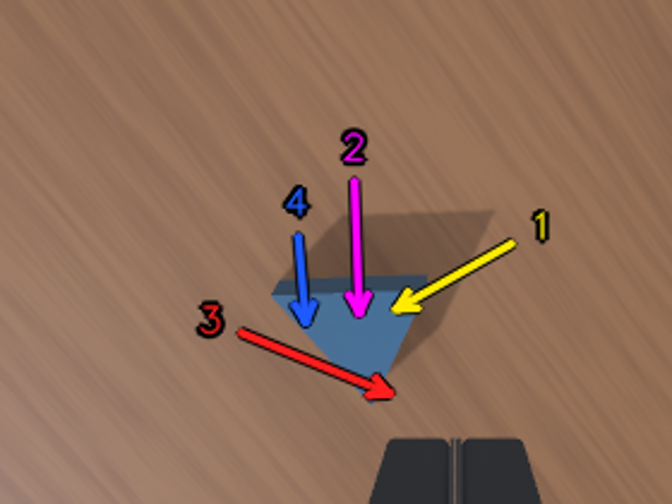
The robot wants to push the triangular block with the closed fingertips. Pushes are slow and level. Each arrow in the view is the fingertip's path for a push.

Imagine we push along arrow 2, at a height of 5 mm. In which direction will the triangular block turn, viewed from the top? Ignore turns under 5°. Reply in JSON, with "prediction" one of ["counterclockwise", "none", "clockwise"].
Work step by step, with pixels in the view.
The push goes from [354, 181] to [359, 313].
In the view, it goes mostly down.
The center of mass is at [359, 322].
The push's line passes through the center of mass.
Pushing down, through the center of mass, slides it with almost no turn.
Answer: {"prediction": "none"}
